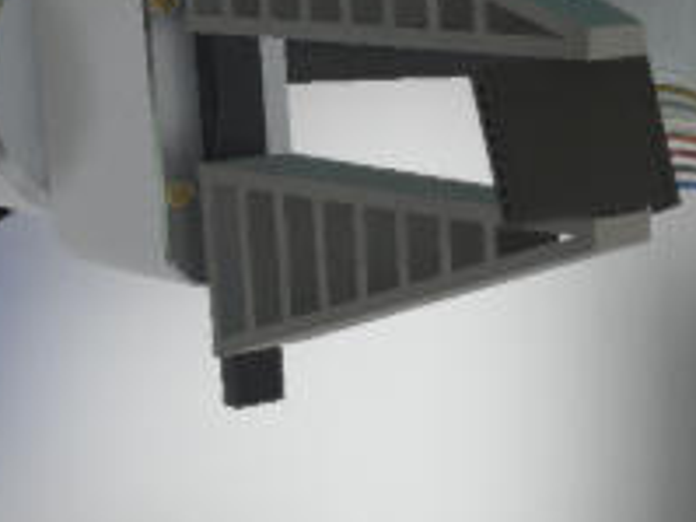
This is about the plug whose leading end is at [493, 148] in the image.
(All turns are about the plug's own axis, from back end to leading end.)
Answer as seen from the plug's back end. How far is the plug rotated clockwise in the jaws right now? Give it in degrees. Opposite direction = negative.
19
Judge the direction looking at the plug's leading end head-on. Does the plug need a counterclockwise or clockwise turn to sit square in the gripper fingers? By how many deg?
Clockwise, 19 deg
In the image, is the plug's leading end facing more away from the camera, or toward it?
Toward
